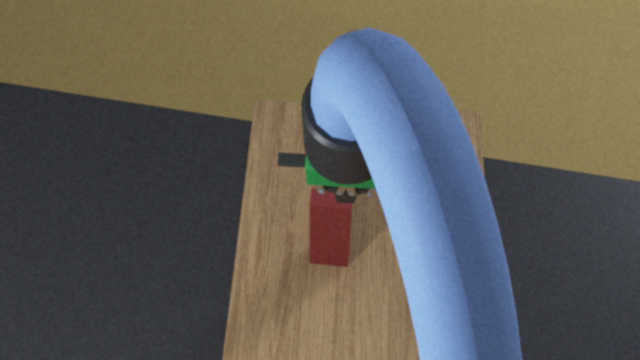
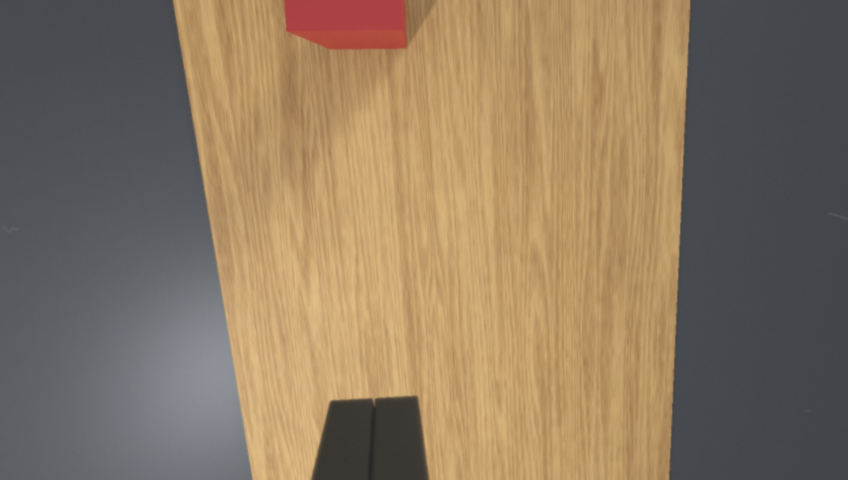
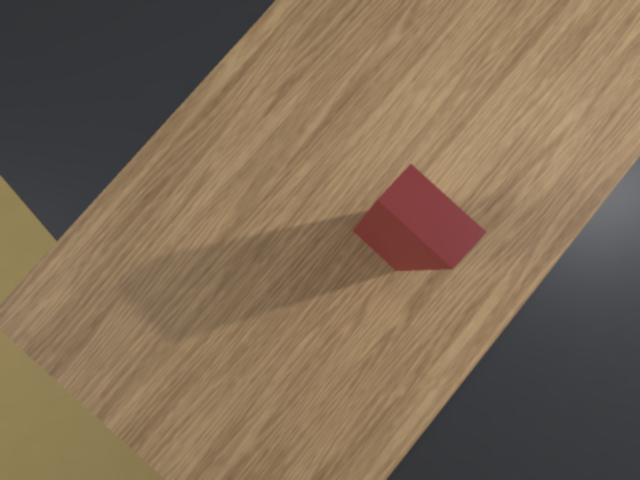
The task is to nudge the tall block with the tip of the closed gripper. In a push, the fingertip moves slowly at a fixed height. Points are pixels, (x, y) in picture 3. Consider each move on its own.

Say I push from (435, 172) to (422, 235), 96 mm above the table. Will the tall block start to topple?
Yes.

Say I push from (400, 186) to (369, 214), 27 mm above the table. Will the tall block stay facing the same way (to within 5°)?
No

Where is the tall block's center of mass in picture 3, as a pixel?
(401, 231)
